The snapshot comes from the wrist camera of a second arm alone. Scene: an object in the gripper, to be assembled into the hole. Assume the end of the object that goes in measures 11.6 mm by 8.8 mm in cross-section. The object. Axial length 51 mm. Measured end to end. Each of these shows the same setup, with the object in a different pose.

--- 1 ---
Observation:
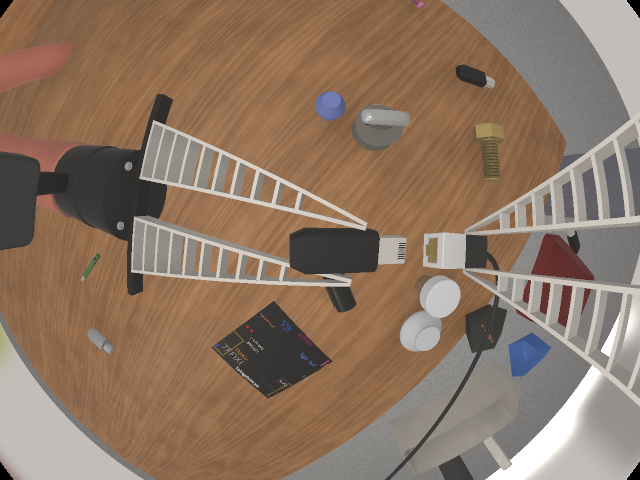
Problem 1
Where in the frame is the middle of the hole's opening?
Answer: (432, 250)
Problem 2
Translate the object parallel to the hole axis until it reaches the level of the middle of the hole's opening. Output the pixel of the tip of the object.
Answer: (434, 250)
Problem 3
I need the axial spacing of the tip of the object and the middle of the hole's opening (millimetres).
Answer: 19.3 mm

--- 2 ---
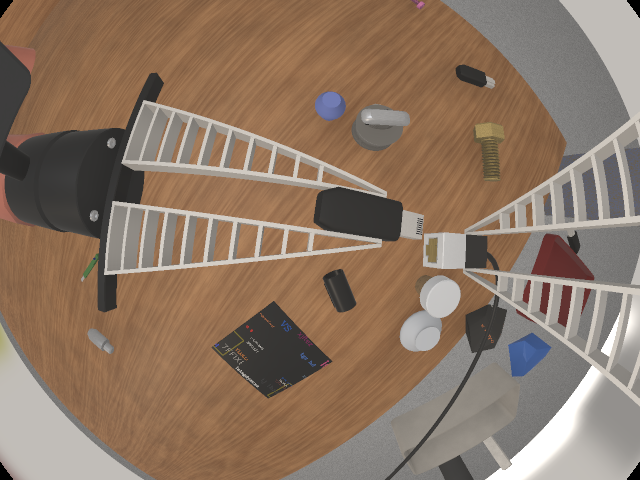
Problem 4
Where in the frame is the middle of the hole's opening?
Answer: (432, 250)
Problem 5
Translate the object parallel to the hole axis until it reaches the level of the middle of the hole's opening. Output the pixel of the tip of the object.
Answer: (433, 228)
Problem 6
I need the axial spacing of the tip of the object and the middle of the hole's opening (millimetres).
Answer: 9.4 mm

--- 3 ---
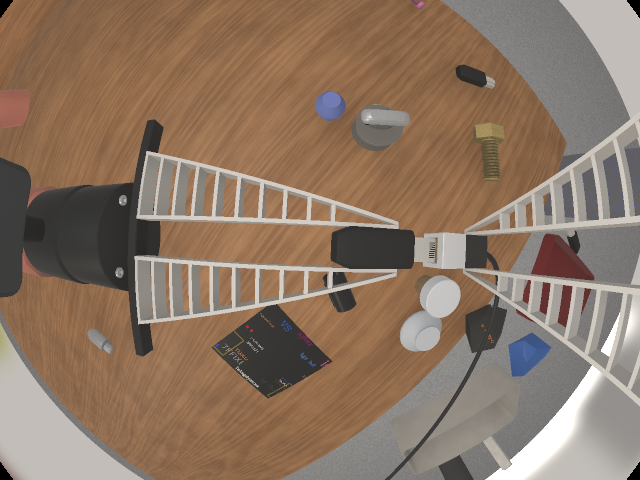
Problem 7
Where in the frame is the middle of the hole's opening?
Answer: (432, 250)
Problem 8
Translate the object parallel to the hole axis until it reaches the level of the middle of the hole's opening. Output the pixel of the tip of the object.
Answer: (432, 250)
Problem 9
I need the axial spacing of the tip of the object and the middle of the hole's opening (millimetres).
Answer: 0.8 mm
